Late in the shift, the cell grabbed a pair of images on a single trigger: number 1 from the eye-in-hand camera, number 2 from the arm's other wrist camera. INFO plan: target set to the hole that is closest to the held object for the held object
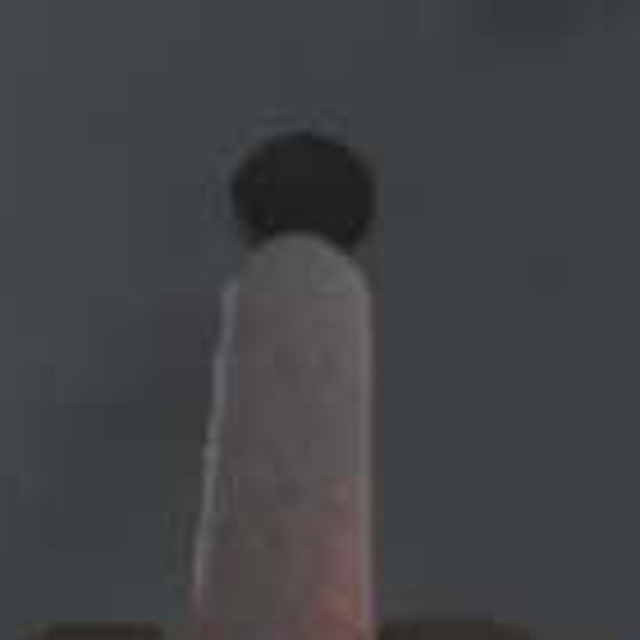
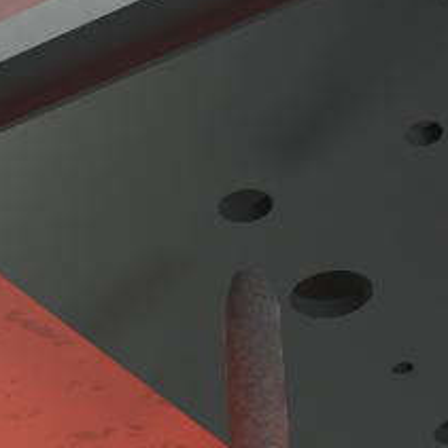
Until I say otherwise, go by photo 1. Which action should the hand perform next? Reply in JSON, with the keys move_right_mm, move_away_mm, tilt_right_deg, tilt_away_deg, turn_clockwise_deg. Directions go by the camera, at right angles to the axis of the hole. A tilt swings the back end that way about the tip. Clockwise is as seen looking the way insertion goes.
{"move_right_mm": 0.0, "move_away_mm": 0.0, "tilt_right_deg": 0, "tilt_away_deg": 0, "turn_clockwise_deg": 0}

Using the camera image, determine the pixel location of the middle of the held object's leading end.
x=298, y=278

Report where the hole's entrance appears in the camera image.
x=302, y=201

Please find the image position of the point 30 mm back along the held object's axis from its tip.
x=281, y=621

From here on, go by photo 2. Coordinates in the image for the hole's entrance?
x=245, y=206

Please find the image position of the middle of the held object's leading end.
x=249, y=278

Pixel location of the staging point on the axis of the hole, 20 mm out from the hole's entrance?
x=255, y=385

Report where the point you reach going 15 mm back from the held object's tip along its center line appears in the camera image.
x=257, y=426

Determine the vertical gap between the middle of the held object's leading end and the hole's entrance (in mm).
8.8 mm

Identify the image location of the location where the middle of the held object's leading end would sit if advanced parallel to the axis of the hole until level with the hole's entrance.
x=245, y=206

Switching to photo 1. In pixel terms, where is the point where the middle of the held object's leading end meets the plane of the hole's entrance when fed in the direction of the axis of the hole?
x=303, y=201
